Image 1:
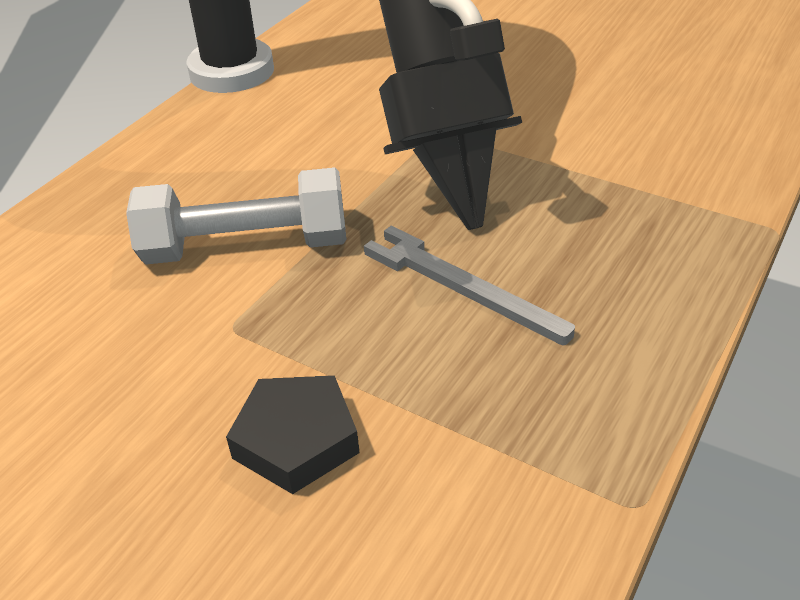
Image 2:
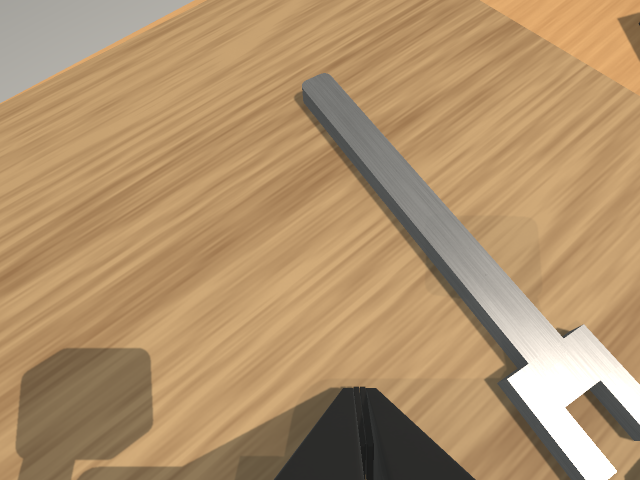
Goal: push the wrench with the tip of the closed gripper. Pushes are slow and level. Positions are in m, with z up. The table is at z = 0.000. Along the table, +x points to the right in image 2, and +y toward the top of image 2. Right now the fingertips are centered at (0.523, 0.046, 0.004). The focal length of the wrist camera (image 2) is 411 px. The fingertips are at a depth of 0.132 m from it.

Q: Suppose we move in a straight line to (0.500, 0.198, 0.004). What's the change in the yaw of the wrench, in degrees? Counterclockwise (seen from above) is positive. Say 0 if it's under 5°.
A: 0

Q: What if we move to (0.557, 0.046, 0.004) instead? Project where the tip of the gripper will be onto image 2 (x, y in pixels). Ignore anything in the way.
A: (464, 401)

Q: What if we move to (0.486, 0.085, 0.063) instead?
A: (206, 203)
